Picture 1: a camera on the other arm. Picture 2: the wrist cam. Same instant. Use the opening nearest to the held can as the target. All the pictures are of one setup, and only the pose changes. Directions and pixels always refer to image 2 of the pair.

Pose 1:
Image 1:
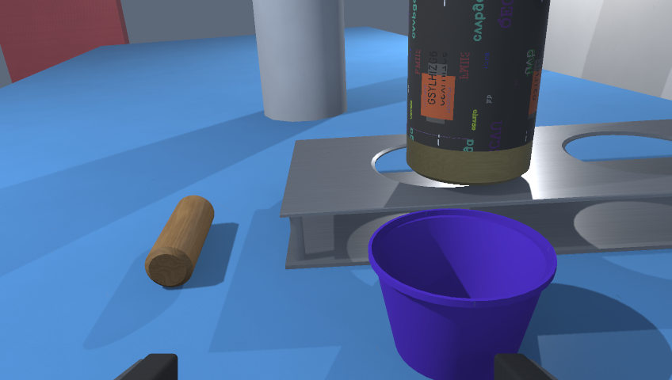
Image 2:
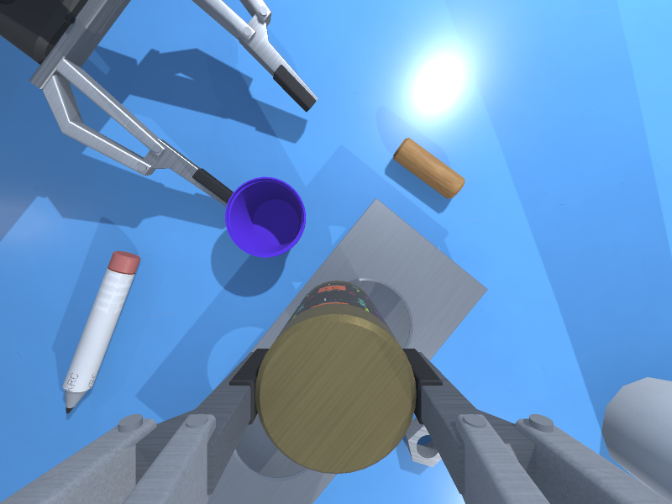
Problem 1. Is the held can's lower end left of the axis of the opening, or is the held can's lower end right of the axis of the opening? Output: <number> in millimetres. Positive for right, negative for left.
-18.8

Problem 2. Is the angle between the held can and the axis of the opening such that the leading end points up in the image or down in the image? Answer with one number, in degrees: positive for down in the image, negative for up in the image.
-0.8

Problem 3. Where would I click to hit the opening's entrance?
(365, 326)

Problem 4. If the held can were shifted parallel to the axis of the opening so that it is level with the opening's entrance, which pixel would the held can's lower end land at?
(336, 318)

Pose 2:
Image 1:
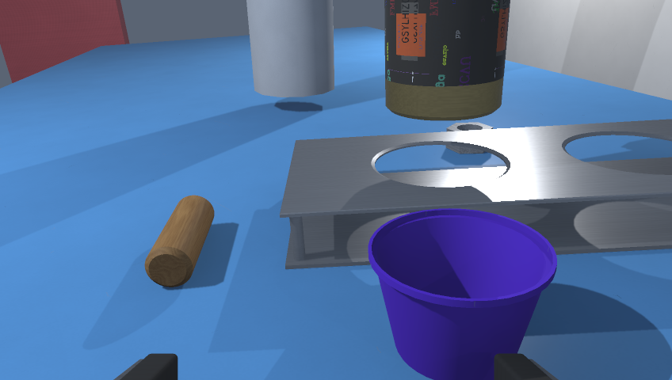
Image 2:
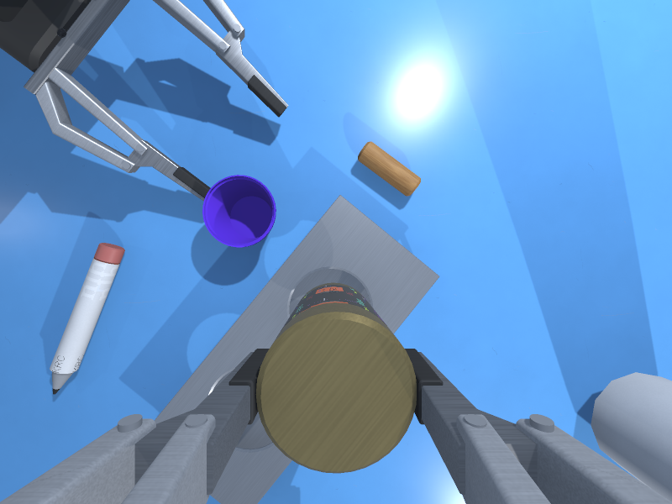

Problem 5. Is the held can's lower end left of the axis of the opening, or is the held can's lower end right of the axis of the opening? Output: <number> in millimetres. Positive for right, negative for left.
1.9

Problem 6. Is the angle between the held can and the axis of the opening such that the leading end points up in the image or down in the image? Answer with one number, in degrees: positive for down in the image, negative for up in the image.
-0.3

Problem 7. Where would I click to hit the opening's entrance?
(330, 309)

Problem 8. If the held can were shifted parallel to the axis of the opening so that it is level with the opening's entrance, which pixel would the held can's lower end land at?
(332, 314)

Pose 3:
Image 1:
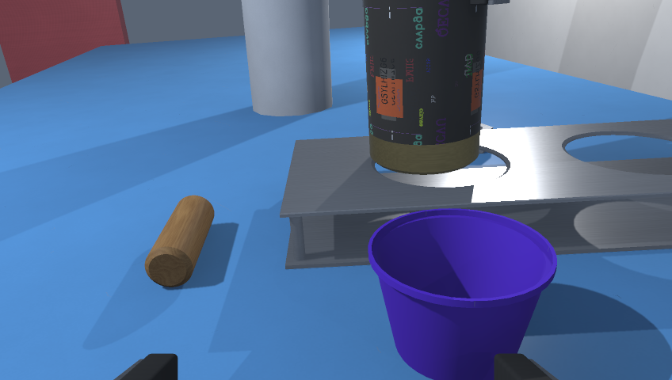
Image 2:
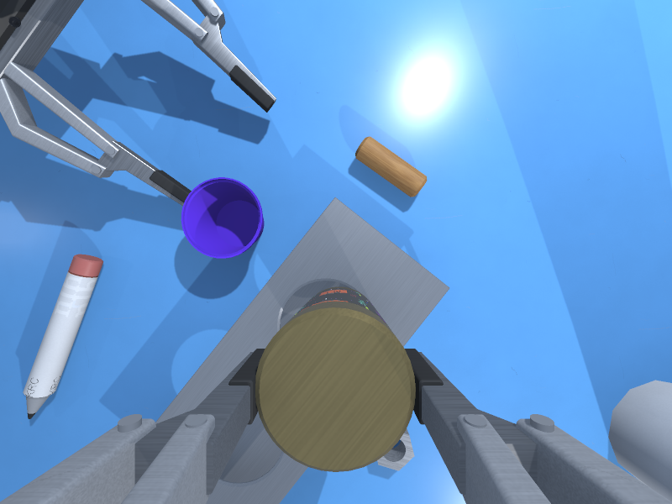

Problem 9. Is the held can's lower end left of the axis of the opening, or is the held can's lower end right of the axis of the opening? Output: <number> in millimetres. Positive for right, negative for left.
9.0

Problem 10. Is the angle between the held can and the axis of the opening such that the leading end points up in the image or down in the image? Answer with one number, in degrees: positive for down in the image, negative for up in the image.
2.0

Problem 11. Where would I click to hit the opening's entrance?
(325, 326)

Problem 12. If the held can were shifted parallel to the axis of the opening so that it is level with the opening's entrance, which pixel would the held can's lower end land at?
(339, 325)

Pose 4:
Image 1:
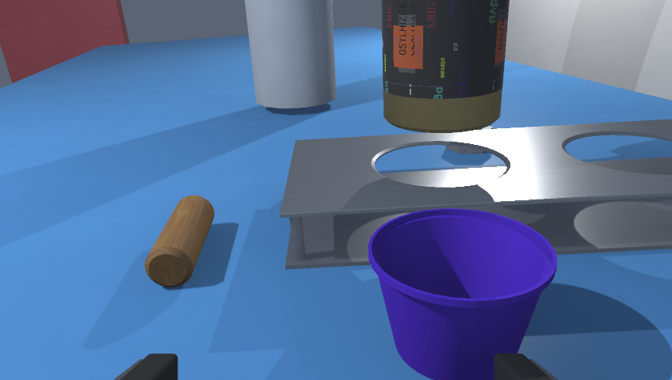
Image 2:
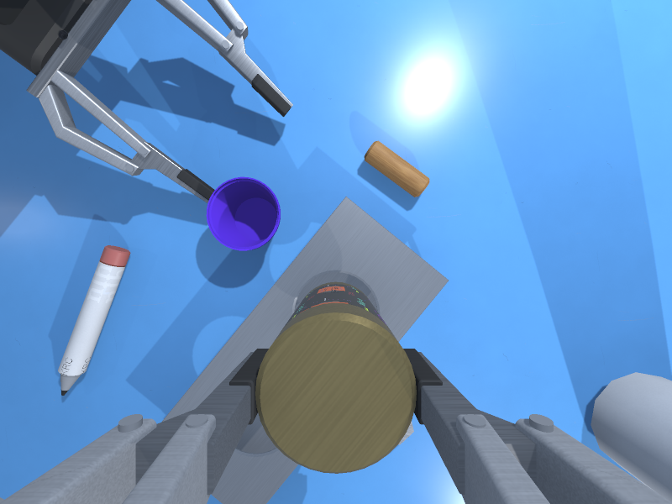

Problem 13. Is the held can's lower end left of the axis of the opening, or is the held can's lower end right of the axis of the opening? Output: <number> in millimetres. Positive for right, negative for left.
0.0

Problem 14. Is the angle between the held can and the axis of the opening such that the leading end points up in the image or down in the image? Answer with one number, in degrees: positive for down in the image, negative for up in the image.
0.0

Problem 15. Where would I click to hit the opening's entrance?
(336, 314)

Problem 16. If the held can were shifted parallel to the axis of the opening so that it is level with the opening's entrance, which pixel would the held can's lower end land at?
(336, 314)

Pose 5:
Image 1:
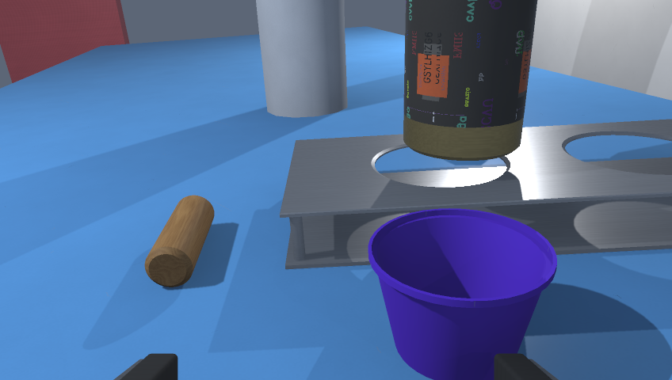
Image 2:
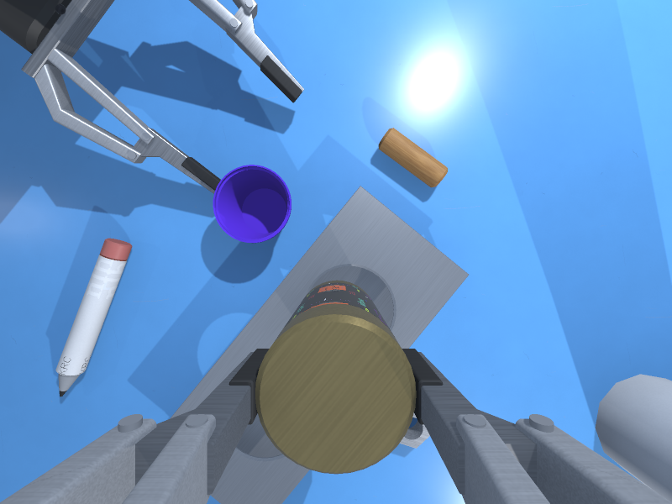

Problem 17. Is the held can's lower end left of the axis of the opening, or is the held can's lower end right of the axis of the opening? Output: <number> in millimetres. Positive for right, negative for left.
-8.6

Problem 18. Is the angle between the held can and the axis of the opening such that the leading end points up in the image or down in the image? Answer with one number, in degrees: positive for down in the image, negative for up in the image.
-1.0

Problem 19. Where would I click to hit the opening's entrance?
(349, 310)

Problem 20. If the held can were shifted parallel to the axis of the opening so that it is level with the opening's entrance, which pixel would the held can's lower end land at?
(337, 316)

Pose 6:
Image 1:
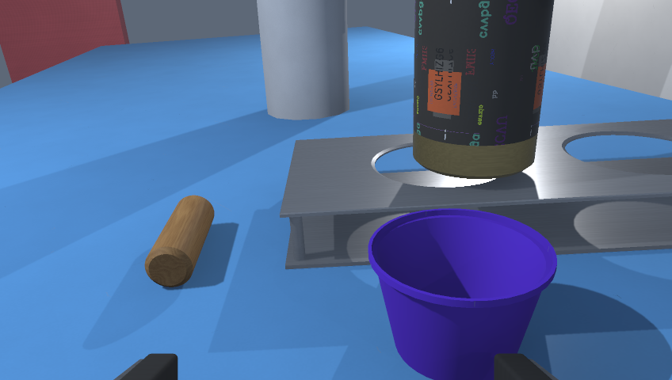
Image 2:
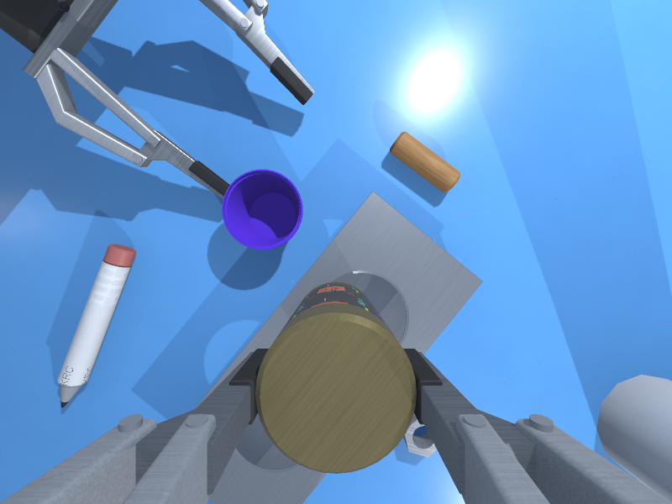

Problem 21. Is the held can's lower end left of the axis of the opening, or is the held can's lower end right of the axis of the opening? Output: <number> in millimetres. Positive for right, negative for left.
-17.4

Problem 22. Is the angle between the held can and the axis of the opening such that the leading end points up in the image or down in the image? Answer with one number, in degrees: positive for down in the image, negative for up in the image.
0.2

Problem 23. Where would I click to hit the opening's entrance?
(361, 318)

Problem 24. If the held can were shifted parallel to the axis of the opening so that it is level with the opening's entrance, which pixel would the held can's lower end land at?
(335, 319)
